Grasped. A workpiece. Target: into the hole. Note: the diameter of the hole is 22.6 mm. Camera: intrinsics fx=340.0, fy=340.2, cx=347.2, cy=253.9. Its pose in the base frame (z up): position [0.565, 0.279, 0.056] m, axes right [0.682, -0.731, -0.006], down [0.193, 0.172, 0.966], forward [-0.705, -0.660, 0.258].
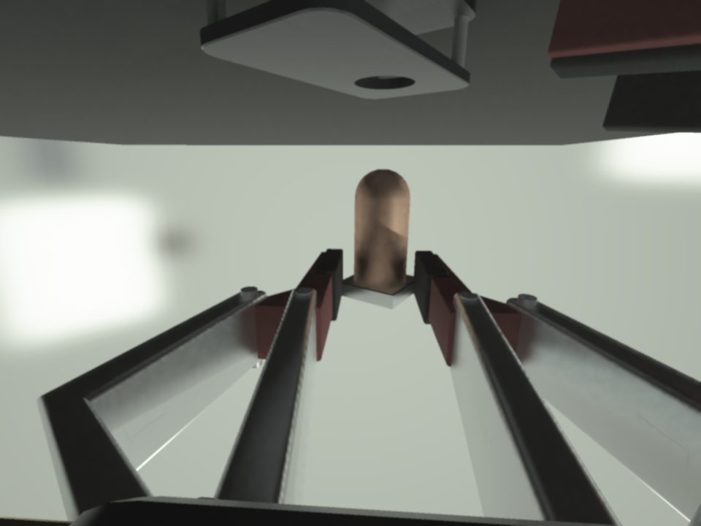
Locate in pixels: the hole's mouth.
[384, 83]
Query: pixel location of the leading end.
[383, 169]
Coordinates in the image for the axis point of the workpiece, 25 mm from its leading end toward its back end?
[381, 231]
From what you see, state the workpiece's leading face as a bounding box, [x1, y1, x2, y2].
[377, 169, 388, 169]
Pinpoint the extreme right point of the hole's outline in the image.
[415, 82]
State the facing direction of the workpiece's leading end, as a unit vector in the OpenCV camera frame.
[0.01, -0.97, -0.26]
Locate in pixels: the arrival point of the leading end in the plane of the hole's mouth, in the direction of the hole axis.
[386, 82]
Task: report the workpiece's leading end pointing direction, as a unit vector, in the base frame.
[0.00, 0.00, -1.00]
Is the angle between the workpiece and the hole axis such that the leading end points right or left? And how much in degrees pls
0°
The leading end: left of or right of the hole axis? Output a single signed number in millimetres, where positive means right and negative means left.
+0.6
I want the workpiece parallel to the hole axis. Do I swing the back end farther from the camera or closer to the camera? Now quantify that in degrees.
0°
